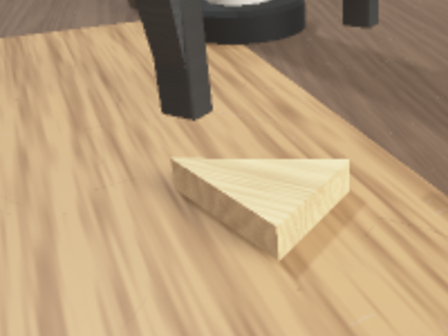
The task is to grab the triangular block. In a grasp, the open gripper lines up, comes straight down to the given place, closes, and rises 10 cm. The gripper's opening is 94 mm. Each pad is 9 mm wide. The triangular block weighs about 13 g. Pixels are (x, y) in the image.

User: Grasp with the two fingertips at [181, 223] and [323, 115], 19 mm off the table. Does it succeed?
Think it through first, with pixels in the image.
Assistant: Way in: clear.
Between the pads: nothing. They close 7 mm short of it.
Answer: No.
